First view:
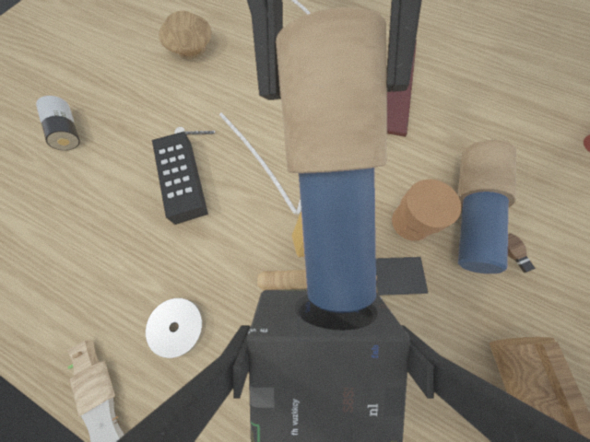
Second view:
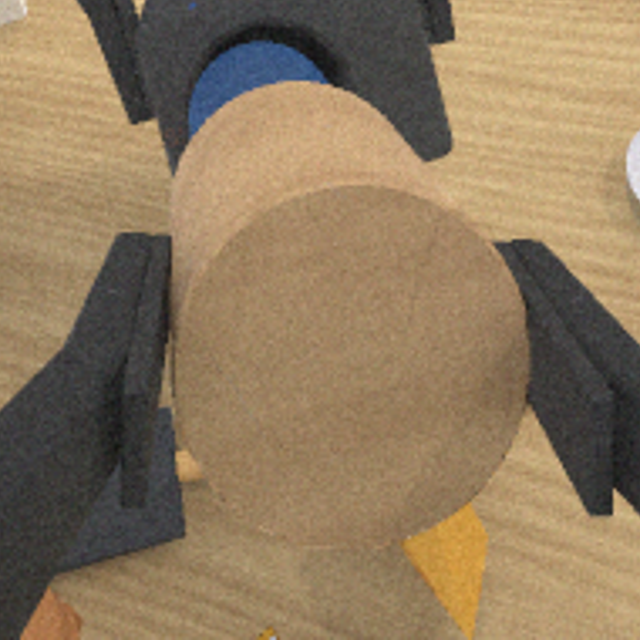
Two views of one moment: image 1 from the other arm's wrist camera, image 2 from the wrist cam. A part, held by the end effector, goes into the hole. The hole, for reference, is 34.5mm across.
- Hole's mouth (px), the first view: (335, 308)
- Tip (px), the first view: (341, 296)
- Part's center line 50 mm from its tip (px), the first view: (336, 189)
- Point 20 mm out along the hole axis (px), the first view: (336, 267)
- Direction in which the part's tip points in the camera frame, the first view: [0.08, 0.97, 0.23]
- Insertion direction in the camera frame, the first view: [0.00, 0.99, 0.15]
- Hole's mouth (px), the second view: (271, 102)
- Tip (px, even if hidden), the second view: (260, 112)
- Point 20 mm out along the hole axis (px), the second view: (276, 136)
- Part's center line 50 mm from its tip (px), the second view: (288, 188)
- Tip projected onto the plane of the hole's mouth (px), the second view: (259, 102)
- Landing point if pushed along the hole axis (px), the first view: (340, 308)
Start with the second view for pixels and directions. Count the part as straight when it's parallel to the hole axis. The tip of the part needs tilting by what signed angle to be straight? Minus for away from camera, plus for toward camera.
+5°
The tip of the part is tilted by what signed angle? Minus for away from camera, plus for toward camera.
-5°
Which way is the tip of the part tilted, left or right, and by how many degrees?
Left, 4 degrees
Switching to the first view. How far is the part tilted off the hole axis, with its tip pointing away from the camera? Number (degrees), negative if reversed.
6
